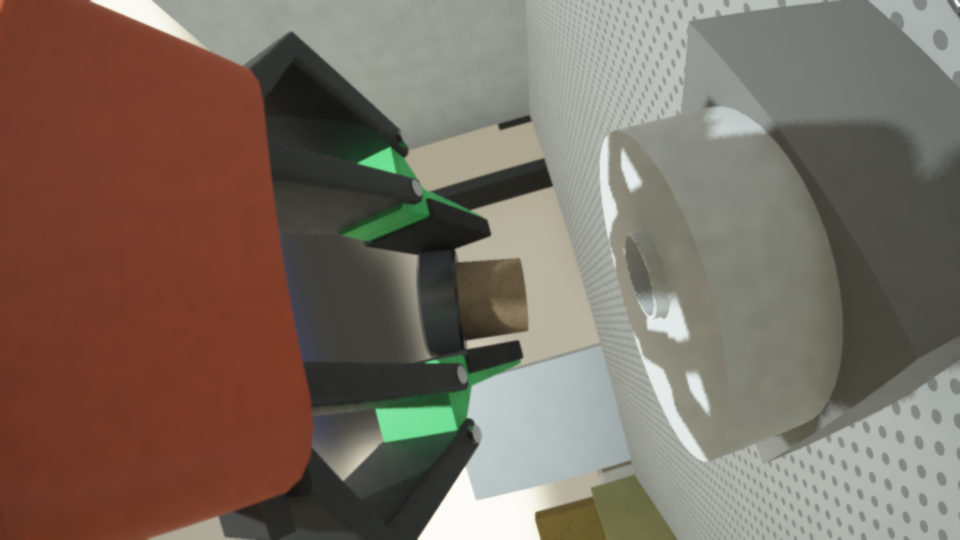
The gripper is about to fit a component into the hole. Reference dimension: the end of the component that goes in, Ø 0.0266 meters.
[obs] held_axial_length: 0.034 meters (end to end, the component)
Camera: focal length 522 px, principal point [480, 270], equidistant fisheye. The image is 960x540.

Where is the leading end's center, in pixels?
[523, 294]
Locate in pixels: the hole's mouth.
[639, 276]
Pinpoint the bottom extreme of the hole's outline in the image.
[650, 316]
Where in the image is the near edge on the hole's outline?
[648, 274]
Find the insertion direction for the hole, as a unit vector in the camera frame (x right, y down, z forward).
[0.96, -0.28, -0.07]
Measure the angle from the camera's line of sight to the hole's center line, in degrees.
77.3°
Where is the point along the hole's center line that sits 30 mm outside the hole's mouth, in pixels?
[553, 302]
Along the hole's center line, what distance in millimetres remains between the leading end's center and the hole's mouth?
39 mm
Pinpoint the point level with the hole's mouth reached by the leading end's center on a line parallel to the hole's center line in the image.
[630, 263]
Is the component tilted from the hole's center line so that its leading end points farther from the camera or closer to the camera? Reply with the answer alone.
farther
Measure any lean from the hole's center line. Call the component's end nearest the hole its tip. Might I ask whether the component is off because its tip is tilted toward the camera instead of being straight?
No
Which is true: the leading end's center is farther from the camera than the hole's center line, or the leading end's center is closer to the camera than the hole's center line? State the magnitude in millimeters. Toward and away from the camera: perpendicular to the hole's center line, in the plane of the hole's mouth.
farther, 6 mm
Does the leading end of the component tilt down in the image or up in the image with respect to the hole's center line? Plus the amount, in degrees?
down, 9.4°
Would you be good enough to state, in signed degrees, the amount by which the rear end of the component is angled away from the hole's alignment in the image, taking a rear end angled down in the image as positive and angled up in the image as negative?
-9.4°
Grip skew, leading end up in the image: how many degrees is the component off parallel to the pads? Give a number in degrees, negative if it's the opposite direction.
-8.0
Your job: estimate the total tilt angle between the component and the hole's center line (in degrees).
10.3°
